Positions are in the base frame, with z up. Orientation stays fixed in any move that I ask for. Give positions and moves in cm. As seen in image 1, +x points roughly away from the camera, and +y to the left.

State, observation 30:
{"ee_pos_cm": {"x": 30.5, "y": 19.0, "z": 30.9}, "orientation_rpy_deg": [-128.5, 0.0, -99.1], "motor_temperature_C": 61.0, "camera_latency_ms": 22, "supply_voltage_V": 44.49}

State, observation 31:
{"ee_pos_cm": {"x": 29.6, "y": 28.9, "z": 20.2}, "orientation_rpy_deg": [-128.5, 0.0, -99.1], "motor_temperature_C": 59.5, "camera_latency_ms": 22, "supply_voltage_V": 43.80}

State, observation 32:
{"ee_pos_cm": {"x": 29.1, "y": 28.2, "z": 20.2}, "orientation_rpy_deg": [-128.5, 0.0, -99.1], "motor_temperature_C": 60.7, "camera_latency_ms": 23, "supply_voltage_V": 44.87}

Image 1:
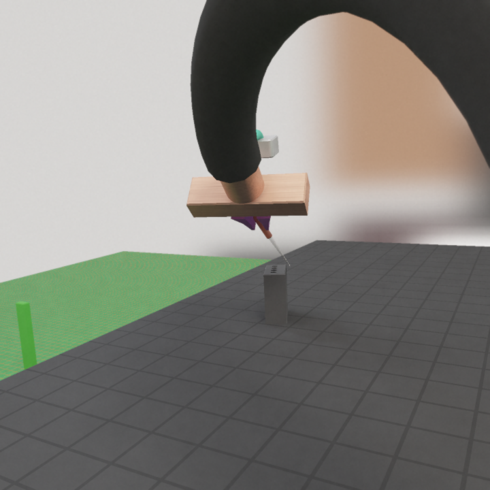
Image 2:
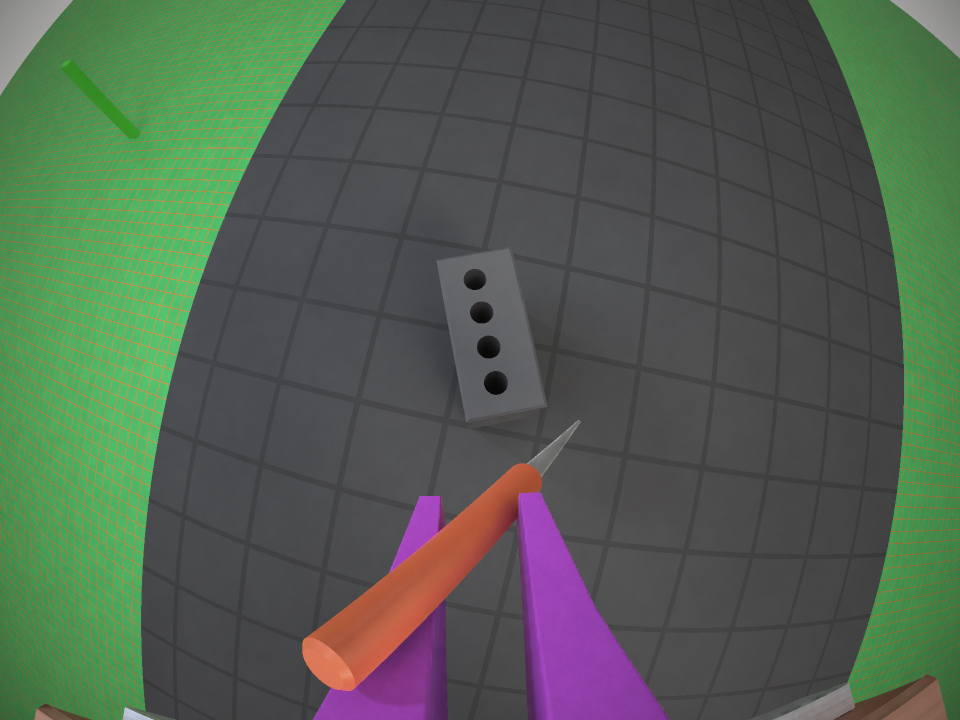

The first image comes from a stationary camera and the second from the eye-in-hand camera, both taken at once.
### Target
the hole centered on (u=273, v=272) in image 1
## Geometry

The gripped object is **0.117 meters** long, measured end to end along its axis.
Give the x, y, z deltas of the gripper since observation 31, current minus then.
{"x": -0.5, "y": -0.7, "z": 0.0}
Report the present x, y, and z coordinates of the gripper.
{"x": 29.1, "y": 28.2, "z": 20.2}
